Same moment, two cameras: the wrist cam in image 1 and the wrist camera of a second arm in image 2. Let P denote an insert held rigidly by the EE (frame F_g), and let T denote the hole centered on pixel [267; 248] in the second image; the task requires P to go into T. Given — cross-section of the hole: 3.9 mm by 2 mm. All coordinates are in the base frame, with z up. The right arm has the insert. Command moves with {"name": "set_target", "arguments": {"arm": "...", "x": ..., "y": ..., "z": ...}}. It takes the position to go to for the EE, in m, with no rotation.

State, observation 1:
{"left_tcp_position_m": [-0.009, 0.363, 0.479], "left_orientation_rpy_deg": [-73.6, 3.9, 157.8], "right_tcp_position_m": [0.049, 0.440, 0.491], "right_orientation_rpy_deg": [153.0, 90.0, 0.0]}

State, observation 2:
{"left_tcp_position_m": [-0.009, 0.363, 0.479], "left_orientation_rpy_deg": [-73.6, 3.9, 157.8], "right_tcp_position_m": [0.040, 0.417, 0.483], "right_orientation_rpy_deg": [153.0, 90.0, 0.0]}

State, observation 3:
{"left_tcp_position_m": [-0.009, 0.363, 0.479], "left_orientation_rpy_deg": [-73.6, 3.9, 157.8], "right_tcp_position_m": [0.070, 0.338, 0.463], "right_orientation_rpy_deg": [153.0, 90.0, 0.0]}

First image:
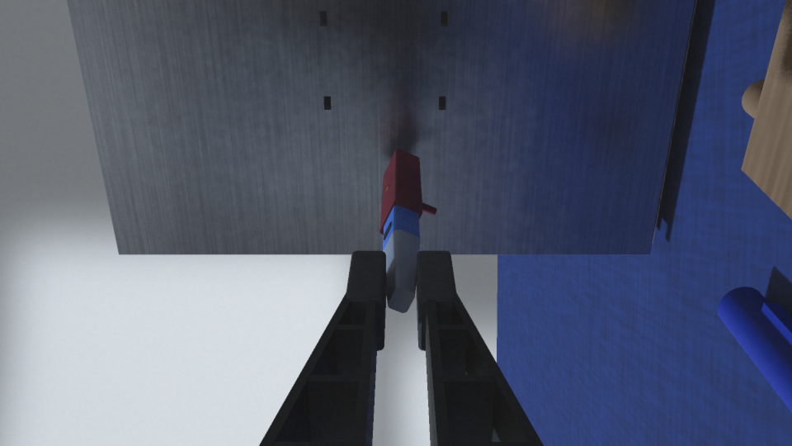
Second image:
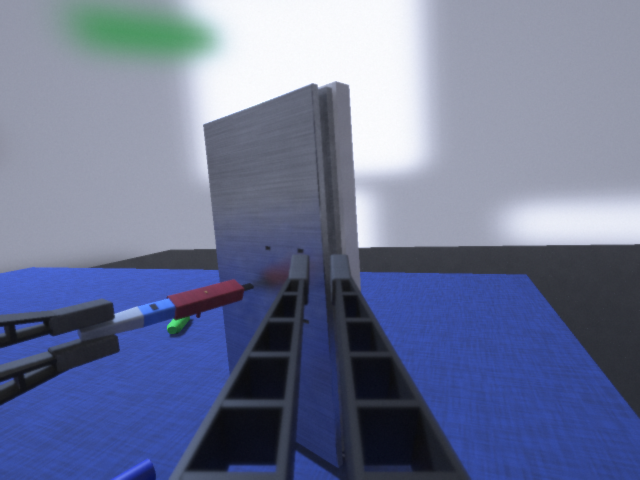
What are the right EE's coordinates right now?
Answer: [0.070, 0.338, 0.463]
